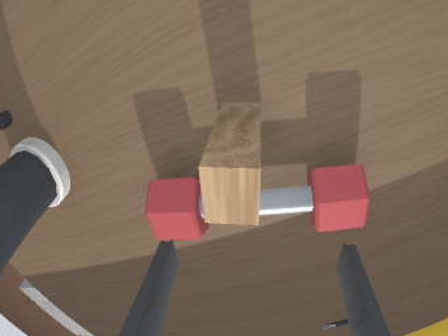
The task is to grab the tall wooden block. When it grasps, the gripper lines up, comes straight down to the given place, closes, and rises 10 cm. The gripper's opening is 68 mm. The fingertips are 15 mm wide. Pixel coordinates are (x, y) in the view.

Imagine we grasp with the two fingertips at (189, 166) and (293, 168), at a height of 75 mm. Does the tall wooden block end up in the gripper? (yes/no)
yes
